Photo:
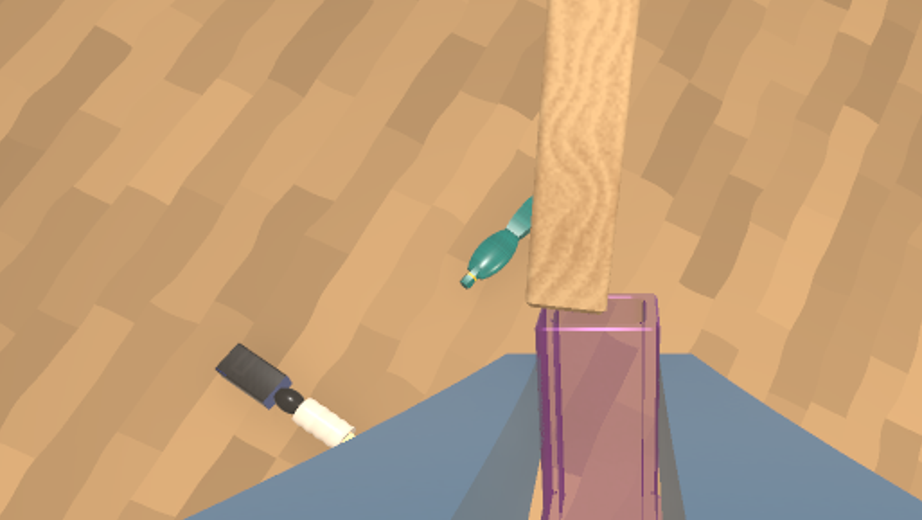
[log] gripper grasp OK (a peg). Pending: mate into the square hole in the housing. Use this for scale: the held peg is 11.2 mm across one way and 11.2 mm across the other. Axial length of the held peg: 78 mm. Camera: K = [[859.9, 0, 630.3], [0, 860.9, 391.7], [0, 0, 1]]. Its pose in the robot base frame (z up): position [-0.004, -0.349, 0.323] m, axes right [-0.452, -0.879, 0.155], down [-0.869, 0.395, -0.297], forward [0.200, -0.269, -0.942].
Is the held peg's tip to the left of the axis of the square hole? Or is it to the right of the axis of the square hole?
left
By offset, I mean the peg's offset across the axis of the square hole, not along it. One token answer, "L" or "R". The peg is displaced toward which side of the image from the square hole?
L
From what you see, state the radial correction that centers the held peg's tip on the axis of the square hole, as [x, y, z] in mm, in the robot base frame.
[-2.2, -3.8, 1.0]
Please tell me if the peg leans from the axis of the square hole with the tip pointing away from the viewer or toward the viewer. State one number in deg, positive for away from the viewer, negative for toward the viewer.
-2
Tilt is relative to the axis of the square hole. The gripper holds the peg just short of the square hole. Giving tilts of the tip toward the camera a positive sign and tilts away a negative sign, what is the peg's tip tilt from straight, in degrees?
+2°
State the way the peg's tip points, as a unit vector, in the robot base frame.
[-0.69, 0.38, -0.62]
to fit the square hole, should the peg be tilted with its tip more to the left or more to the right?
right
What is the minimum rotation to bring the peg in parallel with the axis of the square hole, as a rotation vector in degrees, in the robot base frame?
[-5, 0, 5]
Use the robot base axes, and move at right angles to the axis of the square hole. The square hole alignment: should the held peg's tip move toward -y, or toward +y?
-y
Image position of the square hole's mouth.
x=599, y=309
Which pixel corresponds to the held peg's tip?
x=567, y=302
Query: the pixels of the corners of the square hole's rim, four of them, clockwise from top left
x=558, y=296, x=643, y=296, x=644, y=323, x=550, y=323
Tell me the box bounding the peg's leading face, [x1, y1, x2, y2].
[529, 290, 603, 314]
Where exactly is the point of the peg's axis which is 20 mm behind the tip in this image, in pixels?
x=581, y=157
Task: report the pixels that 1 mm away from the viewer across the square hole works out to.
2.1
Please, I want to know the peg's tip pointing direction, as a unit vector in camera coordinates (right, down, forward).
[-0.11, 0.93, 0.34]
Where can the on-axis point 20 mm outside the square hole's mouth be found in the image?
x=597, y=164
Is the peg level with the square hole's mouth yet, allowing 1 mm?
yes
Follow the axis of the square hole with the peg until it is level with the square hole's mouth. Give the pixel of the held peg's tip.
x=568, y=308
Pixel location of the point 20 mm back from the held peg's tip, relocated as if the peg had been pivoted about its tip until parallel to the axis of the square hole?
x=563, y=157
